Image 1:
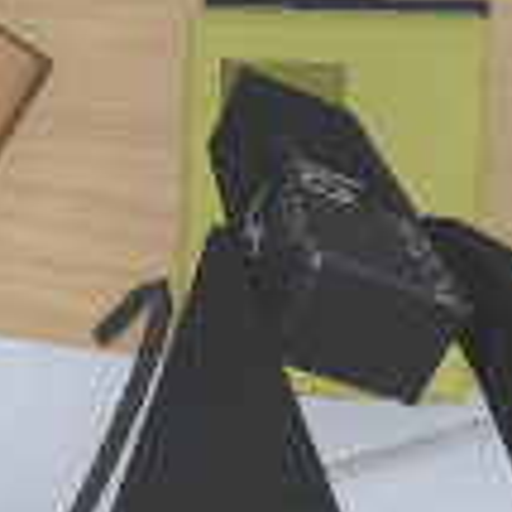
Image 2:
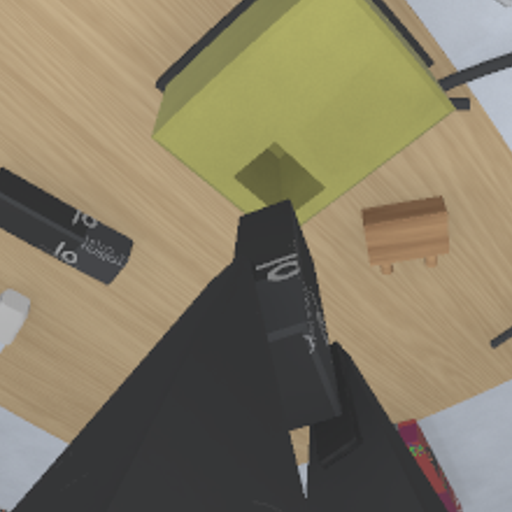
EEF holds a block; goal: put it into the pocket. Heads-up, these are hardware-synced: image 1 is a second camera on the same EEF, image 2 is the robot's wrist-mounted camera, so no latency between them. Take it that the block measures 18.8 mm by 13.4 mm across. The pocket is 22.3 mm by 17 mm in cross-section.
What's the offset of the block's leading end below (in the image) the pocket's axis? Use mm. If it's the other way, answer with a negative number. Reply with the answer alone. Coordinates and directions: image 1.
-0.5
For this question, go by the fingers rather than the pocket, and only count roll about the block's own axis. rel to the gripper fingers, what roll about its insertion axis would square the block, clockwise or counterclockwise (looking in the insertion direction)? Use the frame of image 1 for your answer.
counterclockwise
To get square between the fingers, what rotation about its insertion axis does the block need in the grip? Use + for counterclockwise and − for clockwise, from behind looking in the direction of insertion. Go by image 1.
23°
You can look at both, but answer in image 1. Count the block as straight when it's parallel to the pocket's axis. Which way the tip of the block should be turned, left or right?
It should be turned to the right.
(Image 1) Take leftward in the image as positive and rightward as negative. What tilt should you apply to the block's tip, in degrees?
-14°
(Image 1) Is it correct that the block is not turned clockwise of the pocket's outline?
No
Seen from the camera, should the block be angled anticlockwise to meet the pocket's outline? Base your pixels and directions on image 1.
Yes
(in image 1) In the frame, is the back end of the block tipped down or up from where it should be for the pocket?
down
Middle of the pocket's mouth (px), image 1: x=282, y=109
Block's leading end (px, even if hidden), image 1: x=279, y=126
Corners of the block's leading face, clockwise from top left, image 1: x=245, y=72, x=343, y=112, x=311, y=178, x=213, y=139
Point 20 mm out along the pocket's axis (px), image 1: x=270, y=123
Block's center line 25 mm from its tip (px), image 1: x=306, y=188
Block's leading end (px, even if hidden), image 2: x=277, y=239
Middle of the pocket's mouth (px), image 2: x=279, y=182
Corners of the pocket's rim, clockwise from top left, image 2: x=232, y=176, x=275, y=141, x=326, y=188, x=284, y=219
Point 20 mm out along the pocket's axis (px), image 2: x=283, y=224
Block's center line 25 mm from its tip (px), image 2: x=279, y=279
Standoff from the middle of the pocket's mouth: 27.8 mm
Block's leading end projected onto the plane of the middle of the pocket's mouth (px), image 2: x=273, y=179
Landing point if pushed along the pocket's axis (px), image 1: x=294, y=106
